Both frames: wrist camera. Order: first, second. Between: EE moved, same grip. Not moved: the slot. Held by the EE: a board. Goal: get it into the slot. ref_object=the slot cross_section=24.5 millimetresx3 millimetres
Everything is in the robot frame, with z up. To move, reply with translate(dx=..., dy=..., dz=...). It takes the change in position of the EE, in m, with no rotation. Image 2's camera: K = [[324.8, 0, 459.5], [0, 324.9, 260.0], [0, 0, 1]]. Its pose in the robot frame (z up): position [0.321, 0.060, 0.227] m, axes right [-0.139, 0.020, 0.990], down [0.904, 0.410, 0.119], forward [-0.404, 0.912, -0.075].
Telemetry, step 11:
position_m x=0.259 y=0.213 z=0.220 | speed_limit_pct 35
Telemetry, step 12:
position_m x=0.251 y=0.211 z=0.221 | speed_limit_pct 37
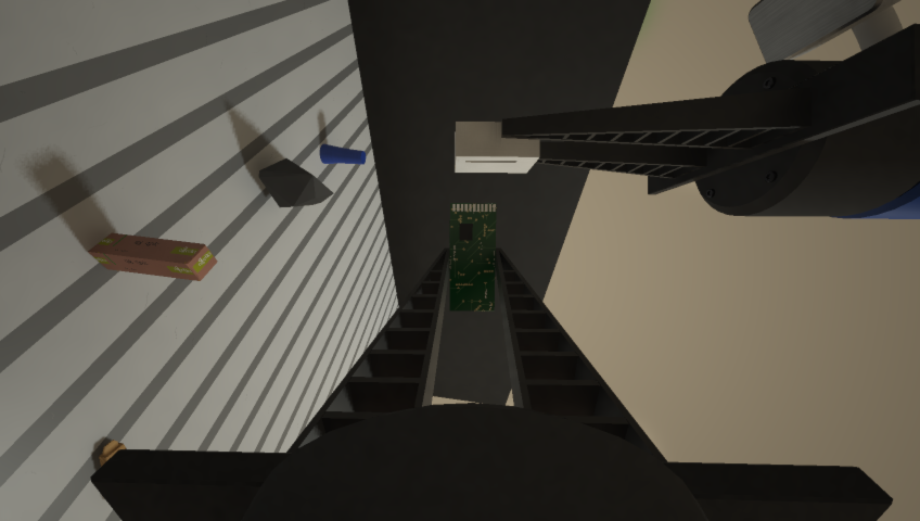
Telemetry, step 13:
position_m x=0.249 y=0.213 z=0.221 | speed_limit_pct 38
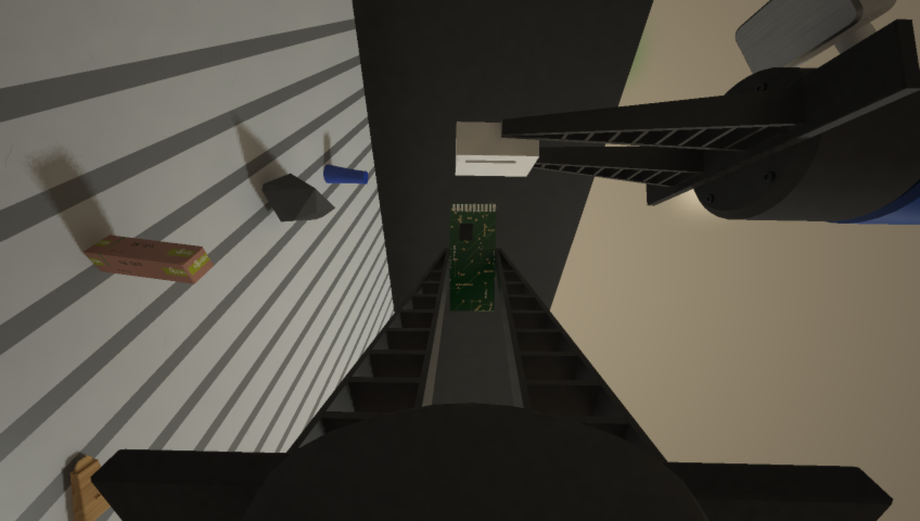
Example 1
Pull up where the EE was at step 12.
x=0.251 y=0.211 z=0.221
